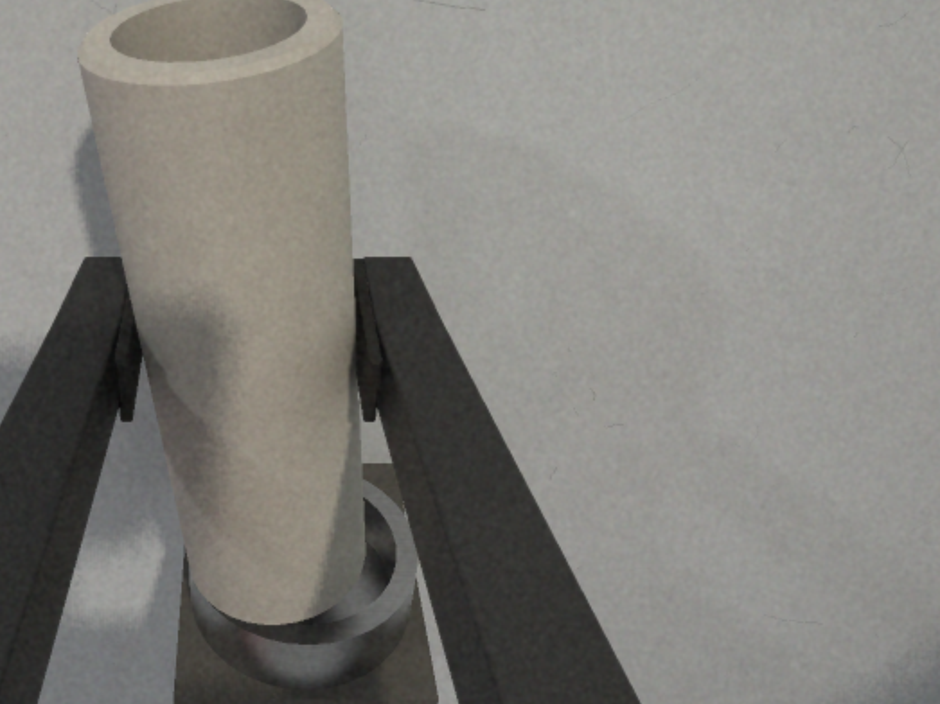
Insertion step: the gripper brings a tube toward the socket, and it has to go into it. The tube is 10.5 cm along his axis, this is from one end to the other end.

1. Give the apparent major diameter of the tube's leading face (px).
177
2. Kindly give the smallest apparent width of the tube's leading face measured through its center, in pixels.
140
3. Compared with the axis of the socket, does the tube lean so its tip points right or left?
right
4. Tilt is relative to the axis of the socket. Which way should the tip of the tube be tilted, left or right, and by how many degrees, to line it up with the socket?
Left, 6 degrees
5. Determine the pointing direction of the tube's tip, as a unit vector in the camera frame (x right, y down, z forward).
[0.10, 0.81, 0.58]
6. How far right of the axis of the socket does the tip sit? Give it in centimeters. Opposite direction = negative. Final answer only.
-0.52
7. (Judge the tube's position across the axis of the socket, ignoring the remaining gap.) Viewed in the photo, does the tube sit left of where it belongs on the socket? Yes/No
Yes
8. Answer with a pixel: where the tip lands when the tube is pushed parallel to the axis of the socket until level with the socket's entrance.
(276, 560)
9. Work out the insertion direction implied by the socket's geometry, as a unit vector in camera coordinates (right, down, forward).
[0.00, 0.81, 0.58]
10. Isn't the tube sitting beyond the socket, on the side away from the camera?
No
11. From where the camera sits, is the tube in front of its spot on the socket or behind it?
in front
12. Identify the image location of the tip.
(276, 548)
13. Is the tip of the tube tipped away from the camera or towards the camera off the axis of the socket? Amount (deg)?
1° away
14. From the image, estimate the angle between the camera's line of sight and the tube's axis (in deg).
40
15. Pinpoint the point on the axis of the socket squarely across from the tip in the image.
(303, 532)
